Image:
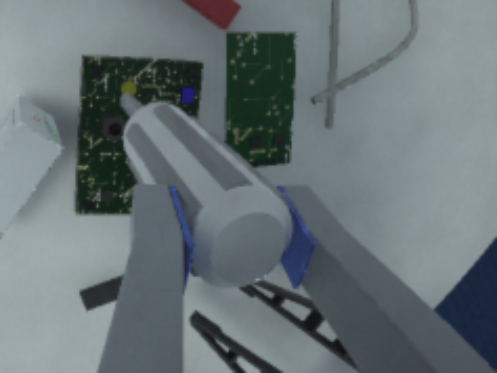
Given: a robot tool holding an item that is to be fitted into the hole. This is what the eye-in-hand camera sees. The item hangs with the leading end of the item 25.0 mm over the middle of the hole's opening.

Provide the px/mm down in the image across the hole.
2.2
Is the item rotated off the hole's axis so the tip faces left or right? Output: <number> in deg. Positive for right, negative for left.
1
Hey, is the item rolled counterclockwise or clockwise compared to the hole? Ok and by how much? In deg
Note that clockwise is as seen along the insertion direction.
Unclear from this view: probably between 9 degrees clockwise and 27 degrees counterclockwise. A closer look or another angle would help.
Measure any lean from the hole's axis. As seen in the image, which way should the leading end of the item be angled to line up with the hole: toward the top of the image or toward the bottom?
bottom
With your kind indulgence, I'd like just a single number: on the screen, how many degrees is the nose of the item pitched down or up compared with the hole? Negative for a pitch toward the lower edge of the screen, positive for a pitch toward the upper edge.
+2°
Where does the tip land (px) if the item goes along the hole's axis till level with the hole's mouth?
(113, 88)
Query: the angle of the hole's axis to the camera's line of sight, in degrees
19 degrees
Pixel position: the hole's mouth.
(115, 129)
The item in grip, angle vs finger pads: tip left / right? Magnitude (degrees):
left, 4 degrees
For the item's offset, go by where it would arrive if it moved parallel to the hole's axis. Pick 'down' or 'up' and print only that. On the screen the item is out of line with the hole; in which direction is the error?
up
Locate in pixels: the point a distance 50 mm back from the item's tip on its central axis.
(161, 140)
